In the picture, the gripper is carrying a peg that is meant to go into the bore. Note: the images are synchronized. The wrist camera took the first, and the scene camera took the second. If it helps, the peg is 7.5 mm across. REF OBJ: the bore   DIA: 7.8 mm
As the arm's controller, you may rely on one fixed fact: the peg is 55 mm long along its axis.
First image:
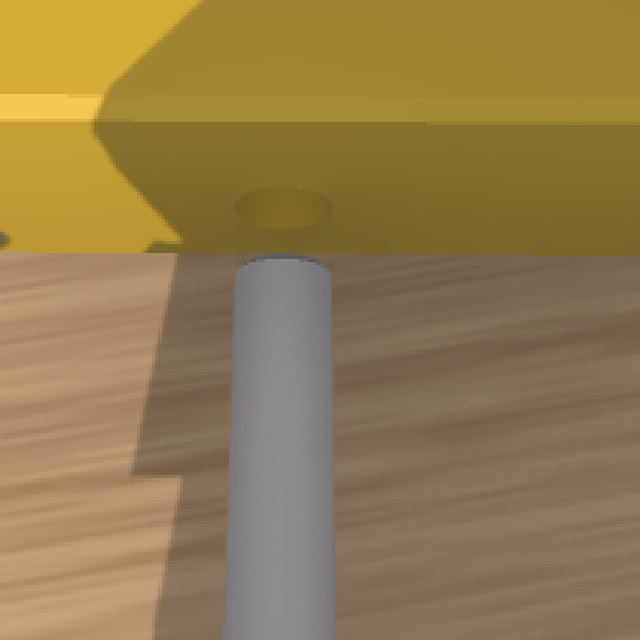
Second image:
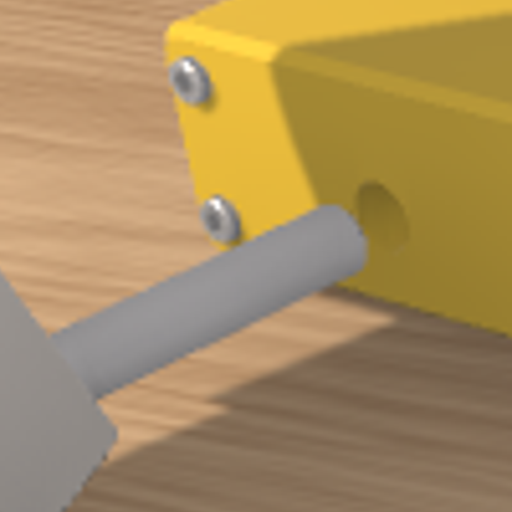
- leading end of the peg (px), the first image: [283, 268]
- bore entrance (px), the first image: [283, 207]
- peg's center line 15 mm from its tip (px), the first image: [281, 466]
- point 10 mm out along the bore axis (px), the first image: [282, 330]
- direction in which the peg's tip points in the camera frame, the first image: [0.01, -0.87, 0.49]
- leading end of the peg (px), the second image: [346, 236]
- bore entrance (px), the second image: [382, 217]
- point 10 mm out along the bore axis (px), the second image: [308, 253]
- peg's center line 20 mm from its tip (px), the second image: [193, 309]
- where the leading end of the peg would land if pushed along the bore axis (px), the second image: [382, 218]
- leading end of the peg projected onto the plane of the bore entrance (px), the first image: [283, 208]
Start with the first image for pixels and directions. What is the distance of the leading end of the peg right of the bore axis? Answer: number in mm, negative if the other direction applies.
0
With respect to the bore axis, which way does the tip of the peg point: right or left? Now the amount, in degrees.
0 degrees
